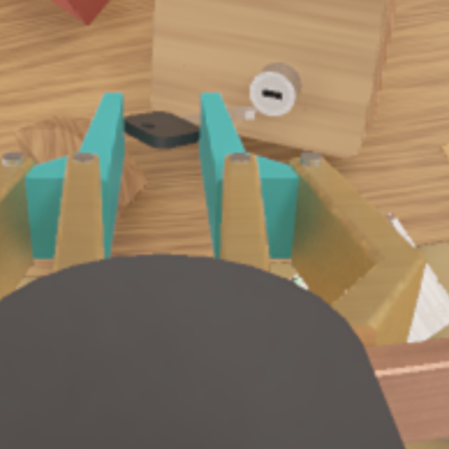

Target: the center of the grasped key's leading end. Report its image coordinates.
(255, 112)
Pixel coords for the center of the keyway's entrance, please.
(272, 94)
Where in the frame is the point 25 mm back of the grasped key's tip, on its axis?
(204, 121)
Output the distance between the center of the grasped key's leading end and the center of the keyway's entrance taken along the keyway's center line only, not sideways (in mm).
21.0
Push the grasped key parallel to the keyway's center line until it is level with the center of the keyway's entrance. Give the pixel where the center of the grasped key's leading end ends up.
(271, 90)
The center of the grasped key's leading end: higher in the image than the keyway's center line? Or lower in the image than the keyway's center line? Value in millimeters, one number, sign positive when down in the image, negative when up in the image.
-1.6
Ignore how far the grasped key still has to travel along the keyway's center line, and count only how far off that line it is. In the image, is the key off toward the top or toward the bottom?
Top
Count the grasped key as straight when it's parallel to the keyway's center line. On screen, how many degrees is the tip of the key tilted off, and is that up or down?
10°, down
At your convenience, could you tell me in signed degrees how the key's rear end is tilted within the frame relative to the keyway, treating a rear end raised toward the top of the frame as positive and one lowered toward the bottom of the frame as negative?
+10°
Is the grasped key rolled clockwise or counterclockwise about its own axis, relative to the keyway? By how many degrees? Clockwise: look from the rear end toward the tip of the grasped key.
Hard to tell from this view: somewhere between 5° clockwise and 25° counterclockwise. A closer look or another angle would help.
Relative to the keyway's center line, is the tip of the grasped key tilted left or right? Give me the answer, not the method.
Right
